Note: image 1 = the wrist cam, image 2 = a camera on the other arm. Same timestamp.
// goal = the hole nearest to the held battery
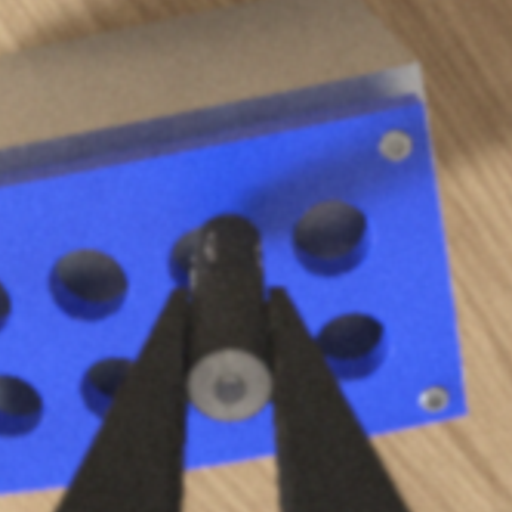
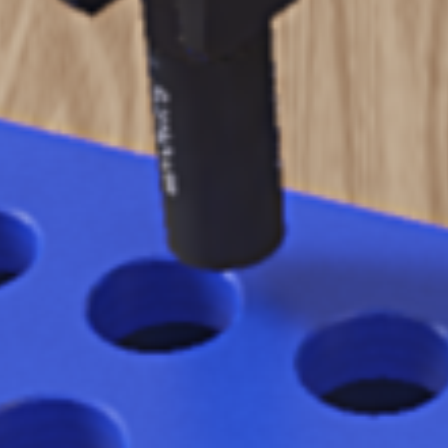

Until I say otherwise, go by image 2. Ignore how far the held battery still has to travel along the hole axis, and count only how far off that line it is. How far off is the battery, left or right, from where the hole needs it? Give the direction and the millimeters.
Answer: 5.9 mm right

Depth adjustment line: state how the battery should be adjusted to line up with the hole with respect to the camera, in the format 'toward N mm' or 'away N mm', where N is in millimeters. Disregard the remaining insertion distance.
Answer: toward 2.1 mm

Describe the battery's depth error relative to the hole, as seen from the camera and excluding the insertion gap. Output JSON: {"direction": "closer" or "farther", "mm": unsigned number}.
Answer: {"direction": "farther", "mm": 2.1}
